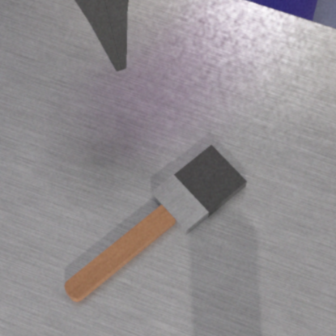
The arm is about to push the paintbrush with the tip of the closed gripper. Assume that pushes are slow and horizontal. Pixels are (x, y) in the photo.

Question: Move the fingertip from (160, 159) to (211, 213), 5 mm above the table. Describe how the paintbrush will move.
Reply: It slides, and turns clockwise by about 25° (seen from above).
